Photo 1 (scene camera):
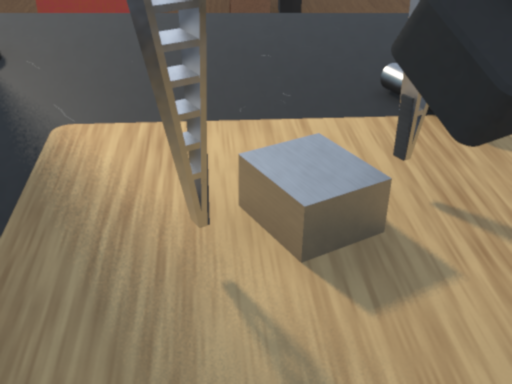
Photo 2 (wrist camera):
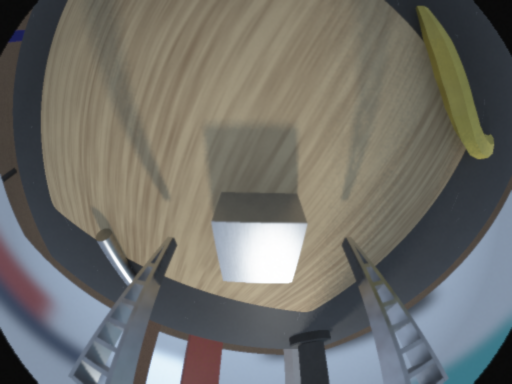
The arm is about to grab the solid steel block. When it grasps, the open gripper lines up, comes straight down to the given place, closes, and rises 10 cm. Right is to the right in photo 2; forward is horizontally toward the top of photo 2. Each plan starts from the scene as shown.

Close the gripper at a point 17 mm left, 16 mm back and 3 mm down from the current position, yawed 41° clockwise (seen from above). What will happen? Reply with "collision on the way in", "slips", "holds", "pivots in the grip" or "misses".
slips

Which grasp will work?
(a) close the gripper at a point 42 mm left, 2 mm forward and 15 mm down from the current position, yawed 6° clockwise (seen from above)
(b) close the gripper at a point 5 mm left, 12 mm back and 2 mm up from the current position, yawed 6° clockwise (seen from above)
(b)

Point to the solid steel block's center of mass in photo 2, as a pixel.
(258, 241)

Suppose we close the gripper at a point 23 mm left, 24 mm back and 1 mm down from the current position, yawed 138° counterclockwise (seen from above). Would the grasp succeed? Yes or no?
No

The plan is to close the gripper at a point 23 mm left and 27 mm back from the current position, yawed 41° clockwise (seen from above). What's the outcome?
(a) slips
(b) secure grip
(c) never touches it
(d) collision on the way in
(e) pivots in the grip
a

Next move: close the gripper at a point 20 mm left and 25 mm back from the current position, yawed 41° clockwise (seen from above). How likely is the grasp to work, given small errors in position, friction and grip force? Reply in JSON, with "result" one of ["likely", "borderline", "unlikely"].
{"result": "unlikely"}

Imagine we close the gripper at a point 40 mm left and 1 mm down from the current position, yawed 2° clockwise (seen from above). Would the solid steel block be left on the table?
Yes.
